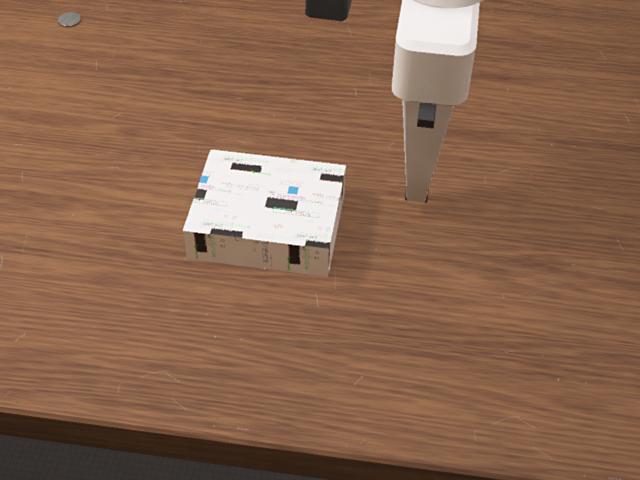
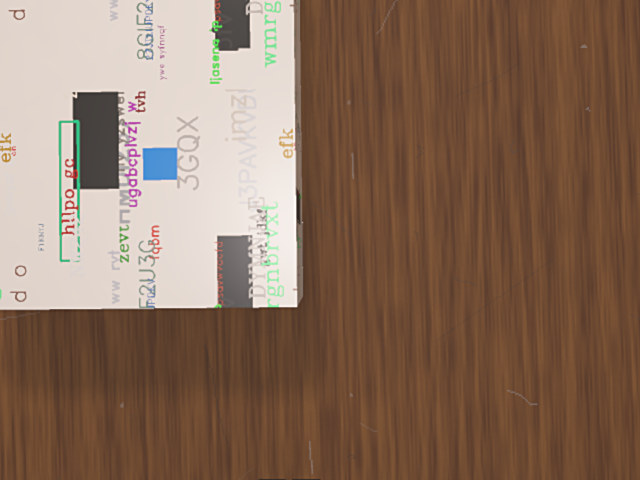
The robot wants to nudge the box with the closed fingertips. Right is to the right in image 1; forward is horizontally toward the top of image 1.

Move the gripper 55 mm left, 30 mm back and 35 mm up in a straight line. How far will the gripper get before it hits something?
All the way
